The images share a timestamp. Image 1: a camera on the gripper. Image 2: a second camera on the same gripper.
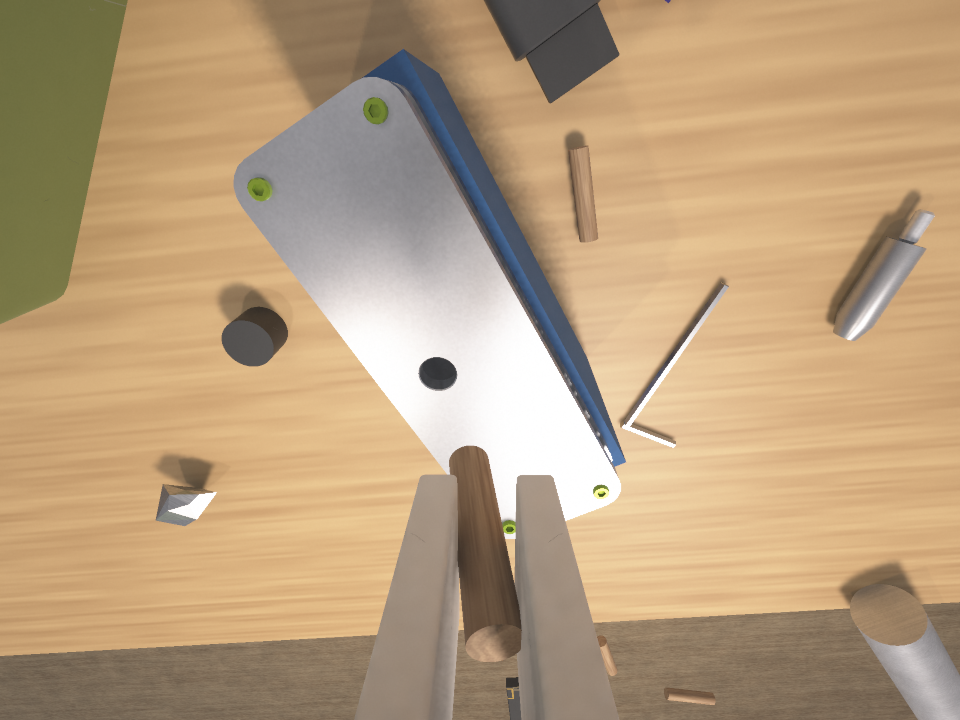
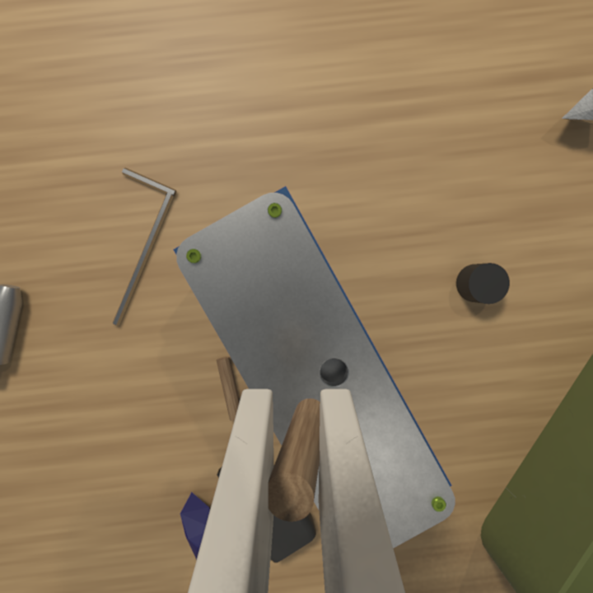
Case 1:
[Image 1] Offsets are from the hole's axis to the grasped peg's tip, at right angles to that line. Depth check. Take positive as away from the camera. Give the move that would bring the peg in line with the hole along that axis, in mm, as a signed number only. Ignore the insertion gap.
+2.3
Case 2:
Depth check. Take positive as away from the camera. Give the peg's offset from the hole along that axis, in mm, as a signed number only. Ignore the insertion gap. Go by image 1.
-2.3
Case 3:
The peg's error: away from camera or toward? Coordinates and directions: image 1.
Toward the camera.
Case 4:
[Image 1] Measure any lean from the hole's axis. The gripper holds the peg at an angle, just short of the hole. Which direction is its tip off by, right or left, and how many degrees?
Left, 8 degrees
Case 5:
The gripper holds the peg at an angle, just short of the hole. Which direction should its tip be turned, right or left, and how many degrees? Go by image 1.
Right, 8 degrees
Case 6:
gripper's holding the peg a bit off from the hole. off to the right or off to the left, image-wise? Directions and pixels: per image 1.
to the right
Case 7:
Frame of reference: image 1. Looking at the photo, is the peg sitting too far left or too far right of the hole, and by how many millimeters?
Too far right, 8.3 mm
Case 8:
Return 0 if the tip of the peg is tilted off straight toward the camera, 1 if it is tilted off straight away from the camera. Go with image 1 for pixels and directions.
1
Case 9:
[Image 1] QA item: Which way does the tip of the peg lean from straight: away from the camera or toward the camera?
The tip leans 2° away from the camera.
